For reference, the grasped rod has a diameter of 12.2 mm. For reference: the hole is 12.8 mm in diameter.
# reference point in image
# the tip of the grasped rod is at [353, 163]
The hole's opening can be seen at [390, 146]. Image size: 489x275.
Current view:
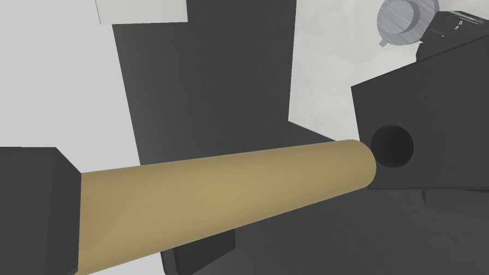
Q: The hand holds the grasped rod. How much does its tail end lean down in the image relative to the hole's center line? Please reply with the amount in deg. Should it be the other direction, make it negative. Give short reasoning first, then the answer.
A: Tip at [353, 163]
50 mm back along its center line: [141, 209]
If it were straight, that would be at [138, 187]
The difference has a component of 22.0 px down in the image
At about 7.18 px/mm, that's 22.0 / 7.18 = 3.1 mm
Its tail end leans asin(3.1 / 50) = 4° that way, so its tip points up in the image
Answer: 4

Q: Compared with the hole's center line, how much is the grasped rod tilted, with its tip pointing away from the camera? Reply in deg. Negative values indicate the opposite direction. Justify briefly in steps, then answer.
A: If it were straight, the grasped rod would be seen about 36° from end-on
It's seen about 35° from end-on
Its tail end leans 36 - 35 = 1° towards the camera, so its tip points away from the camera
Answer: 1

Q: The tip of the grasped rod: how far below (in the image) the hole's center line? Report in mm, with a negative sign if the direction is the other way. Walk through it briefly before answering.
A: Tip at [353, 163], hole at [390, 146]
Gap along the axis ≈ 21.0 mm
Pushed straight in, it lands at [398, 158]
Its miss has a component of 13.1 px down in the image
Scale that way ≈ 3.43 px/mm
Offset = 13.1 / 3.43 = 3.8 mm
Answer: 3.8

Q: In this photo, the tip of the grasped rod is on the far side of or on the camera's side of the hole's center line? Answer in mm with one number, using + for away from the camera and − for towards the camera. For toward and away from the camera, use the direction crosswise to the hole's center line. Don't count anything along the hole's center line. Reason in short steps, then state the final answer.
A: Tip at [353, 163], hole at [390, 146]
Gap along the axis ≈ 21.0 mm
Pushed straight in, it lands at [398, 158]
Its miss has a component of 5.6 px towards the camera
Scale that way ≈ 3.42 px/mm
Offset = 5.6 / 3.42 = 1.6 mm
Answer: -1.6
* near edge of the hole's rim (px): [413, 144]
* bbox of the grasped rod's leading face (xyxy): [334, 141, 375, 186]
